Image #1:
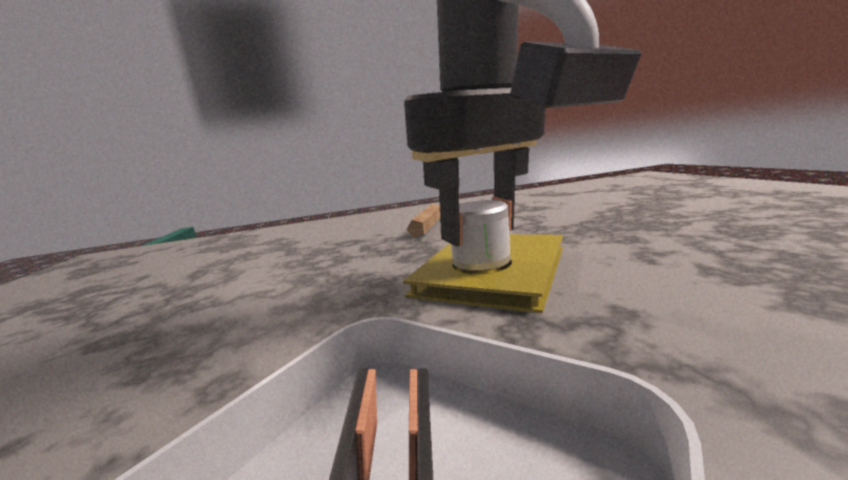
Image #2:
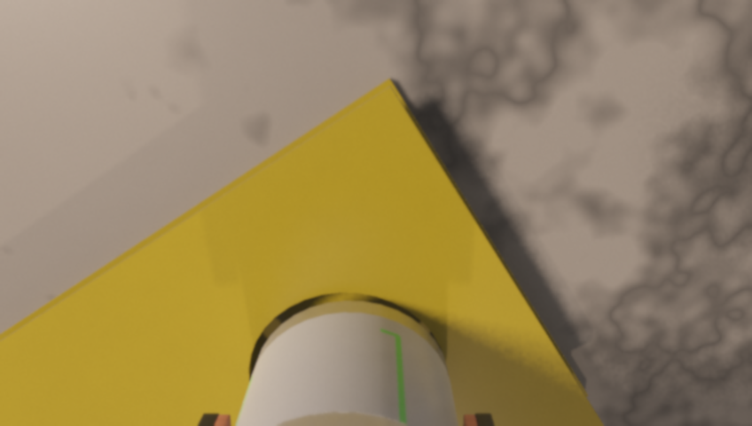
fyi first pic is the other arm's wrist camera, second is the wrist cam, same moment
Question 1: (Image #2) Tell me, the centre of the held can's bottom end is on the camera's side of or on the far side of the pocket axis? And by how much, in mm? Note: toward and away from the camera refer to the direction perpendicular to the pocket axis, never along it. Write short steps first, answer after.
Image #2: leading end at (352, 379), pocket at (347, 379)
Image #1: leading end at (481, 261), pocket at (481, 262)
Let g be the gap along the axis, d the offset away from image #2's camera, and s the offset to the right in image #2
s ≈ 1.1 mm
In image #2 it looks 0.0 mm out along the axis: 0.62 g + 0.78 d - 0.01 s = 0.0
In image #1 it looks 1.0 mm out along the axis: 0.94 g + 0.29 d - 0.19 s = 1.0
Solving: g = 1.7 mm, d = -1.3 mm
Final answer: Camera's side, 1.3 mm

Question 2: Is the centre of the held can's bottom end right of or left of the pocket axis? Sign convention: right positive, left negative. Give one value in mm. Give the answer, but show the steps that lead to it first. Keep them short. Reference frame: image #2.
Leading end at (352, 379), pocket at (347, 379)
Gap along the axis ≈ 1.7 mm
Pushed straight in, it lands at (352, 375)
Its miss has a component of 4.6 px right
Scale that way ≈ 4.14 px/mm
Offset = 4.6 / 4.14 = 1.1 mm
Final answer: 1.1

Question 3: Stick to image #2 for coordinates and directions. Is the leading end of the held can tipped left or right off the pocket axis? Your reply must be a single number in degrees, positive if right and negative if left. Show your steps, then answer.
Leading end at (352, 379)
10 mm back along its center line: (350, 409)
If it were straight, that would be at (350, 409)
The difference has a component of 0.4 px right
At about 4.53 px/mm, that's 0.4 / 4.53 = 0.1 mm
Its tail end leans asin(0.1 / 10) = 1° that way, so its leading end points left
Final answer: -1
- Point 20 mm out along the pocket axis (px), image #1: (479, 239)
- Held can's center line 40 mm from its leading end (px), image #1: (477, 212)
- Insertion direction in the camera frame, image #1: [0.12, 0.95, 0.27]
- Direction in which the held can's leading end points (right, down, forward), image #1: [0.13, 0.95, 0.28]
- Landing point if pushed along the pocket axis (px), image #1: (481, 263)
